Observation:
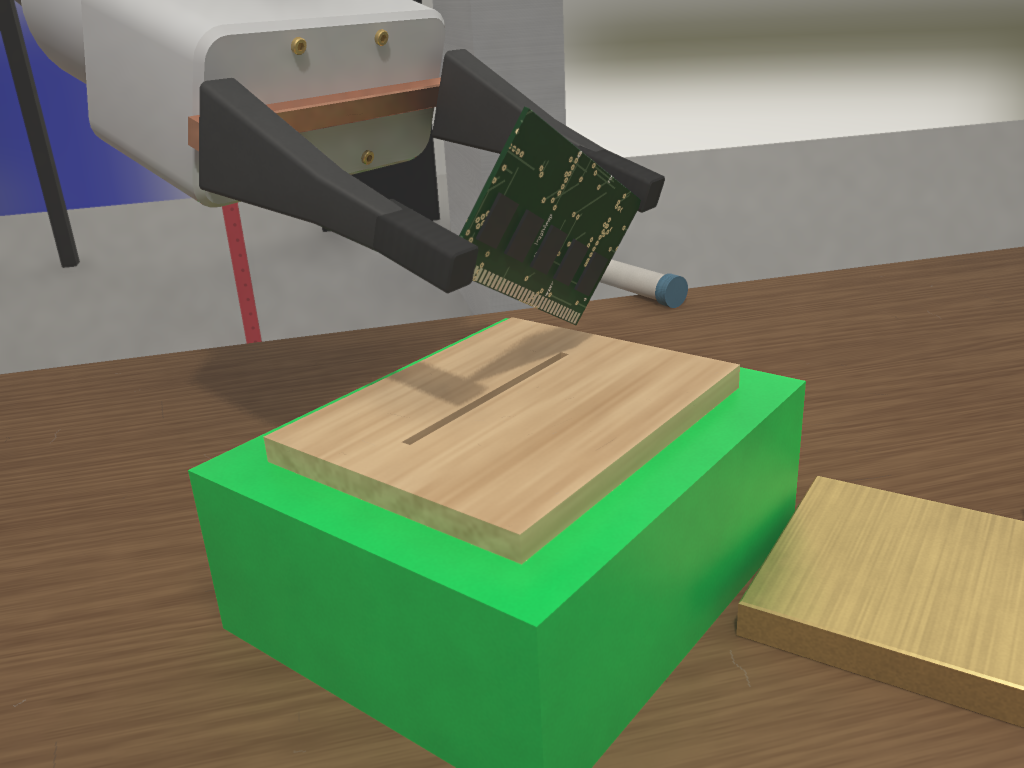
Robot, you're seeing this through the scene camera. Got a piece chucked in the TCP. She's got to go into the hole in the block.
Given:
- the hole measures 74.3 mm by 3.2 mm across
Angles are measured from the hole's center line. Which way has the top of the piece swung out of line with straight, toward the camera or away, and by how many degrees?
Away from the camera, 14.6°
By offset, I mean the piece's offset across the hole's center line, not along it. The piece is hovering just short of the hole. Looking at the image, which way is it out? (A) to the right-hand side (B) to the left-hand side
A
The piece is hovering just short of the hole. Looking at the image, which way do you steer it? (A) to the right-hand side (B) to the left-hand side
B
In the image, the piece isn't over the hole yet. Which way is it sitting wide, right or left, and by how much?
Right, 8.6 mm
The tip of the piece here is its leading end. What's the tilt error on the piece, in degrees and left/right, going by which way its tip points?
30.8° left
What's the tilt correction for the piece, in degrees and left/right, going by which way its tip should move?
30.8° right
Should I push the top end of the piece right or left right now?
Left
